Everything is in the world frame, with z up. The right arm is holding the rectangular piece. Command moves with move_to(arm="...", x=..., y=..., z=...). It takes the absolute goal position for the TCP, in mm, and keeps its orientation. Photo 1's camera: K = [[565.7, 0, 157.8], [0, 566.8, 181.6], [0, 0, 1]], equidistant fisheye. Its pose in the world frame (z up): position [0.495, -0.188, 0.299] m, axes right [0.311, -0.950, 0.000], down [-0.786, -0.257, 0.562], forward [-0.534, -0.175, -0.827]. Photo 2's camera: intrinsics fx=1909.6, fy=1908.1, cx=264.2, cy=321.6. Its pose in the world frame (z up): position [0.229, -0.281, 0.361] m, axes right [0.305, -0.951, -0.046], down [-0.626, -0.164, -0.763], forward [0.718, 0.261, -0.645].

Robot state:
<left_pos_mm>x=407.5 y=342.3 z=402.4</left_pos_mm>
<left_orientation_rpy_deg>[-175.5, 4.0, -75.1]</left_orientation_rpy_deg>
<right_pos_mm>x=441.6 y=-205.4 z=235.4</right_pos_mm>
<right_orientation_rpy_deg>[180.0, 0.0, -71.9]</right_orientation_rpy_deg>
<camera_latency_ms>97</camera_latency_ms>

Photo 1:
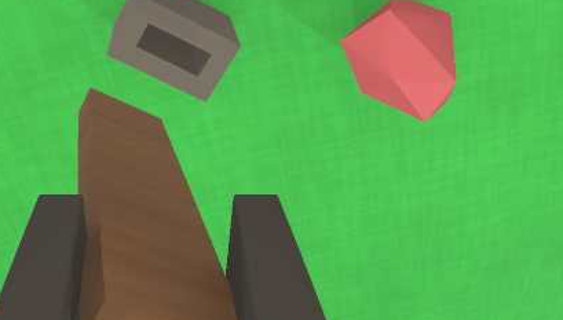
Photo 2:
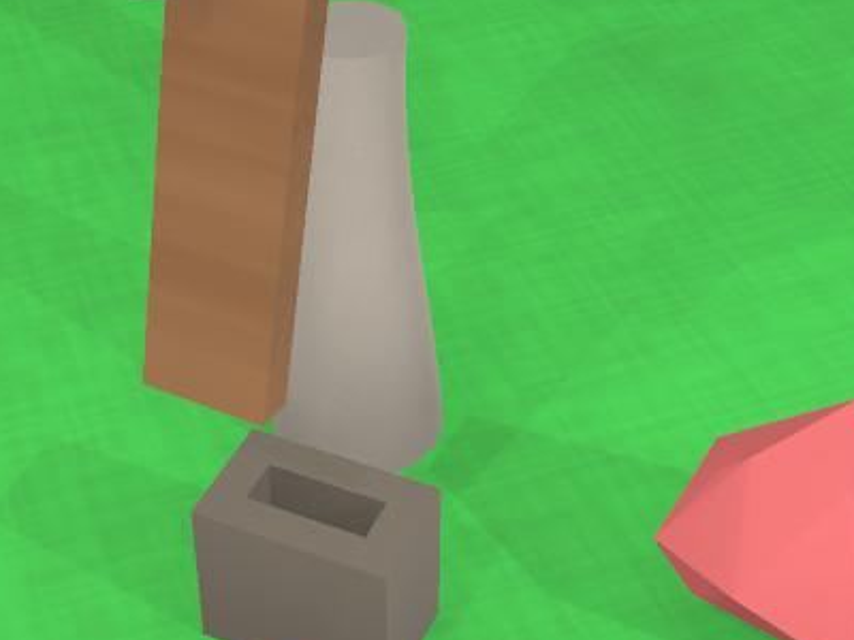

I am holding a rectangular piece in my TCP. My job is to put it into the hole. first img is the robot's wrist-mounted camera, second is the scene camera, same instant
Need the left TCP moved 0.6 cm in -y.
move_to(arm="left", x=407.5, y=336.3, z=402.4)
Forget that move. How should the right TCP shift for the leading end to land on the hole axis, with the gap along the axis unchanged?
move_to(arm="right", x=452.5, y=-217.4, z=235.4)
